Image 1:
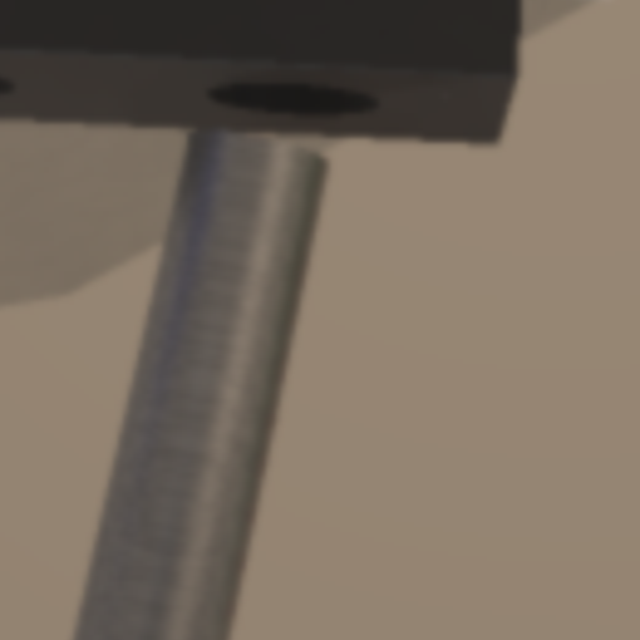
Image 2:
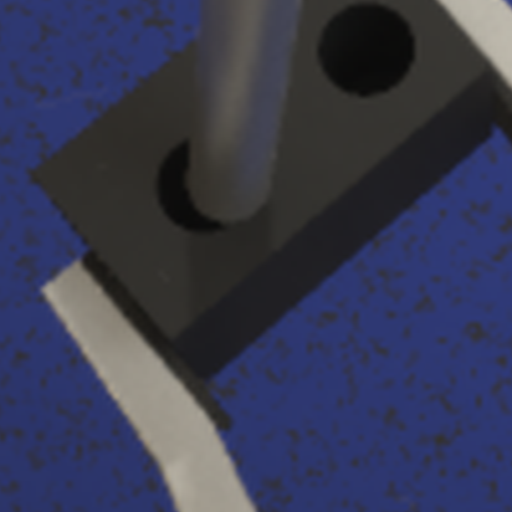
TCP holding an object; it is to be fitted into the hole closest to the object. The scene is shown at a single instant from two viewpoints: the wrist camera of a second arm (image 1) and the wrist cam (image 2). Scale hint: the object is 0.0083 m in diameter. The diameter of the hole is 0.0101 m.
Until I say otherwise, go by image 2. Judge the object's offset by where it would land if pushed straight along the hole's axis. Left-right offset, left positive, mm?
-2.7 mm
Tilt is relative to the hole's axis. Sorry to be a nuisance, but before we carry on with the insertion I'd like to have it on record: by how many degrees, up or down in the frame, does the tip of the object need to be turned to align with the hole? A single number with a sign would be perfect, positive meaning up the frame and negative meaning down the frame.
+4.1°
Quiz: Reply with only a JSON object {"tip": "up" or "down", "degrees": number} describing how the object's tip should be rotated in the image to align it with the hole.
{"tip": "up", "degrees": 4.1}
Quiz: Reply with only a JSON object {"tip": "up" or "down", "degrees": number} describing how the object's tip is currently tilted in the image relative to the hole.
{"tip": "down", "degrees": 4.1}
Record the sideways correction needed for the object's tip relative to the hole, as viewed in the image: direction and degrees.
Right, 7.0°
